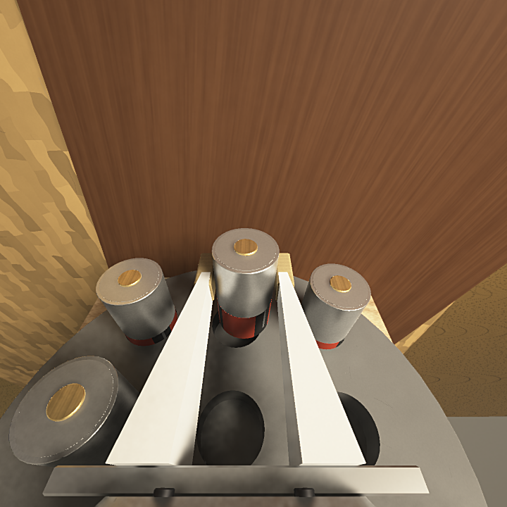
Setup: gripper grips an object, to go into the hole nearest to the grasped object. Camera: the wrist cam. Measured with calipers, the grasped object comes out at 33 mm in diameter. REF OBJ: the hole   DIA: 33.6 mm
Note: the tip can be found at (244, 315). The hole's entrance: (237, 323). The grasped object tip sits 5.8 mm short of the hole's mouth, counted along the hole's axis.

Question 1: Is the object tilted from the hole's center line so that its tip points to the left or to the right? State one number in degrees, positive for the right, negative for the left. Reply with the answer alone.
0
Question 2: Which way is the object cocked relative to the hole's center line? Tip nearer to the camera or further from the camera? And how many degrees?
0 degrees
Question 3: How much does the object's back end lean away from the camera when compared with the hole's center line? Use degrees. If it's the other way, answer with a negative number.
0
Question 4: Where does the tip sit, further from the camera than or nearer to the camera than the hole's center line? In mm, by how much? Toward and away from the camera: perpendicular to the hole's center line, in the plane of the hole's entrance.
further, 3 mm
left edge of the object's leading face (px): (219, 315)
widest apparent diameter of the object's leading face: 49 px
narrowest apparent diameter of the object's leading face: 43 px
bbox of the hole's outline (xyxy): [212, 302, 261, 347]
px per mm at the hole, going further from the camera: 1.3
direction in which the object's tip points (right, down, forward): [-0.04, 0.73, 0.69]
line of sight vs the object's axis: 31 degrees
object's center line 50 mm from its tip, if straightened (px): (245, 263)
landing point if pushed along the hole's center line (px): (243, 319)
